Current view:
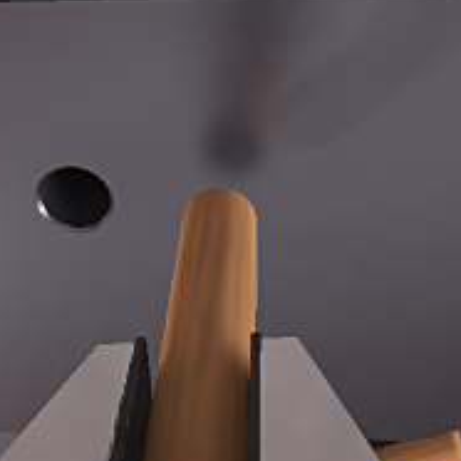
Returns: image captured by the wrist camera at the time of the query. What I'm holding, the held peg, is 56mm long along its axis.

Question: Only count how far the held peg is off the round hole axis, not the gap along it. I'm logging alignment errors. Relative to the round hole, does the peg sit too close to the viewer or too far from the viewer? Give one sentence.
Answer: It sits too close to the viewer.
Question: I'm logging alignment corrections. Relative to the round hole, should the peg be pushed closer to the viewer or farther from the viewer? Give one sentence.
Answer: It should be pushed farther from the viewer.
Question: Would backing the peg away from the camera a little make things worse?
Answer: No
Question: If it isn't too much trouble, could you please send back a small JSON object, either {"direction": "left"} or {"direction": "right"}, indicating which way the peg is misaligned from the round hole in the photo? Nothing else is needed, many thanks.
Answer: {"direction": "right"}
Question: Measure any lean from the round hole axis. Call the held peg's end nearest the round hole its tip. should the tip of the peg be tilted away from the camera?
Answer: no
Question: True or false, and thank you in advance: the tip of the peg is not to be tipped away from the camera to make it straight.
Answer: True
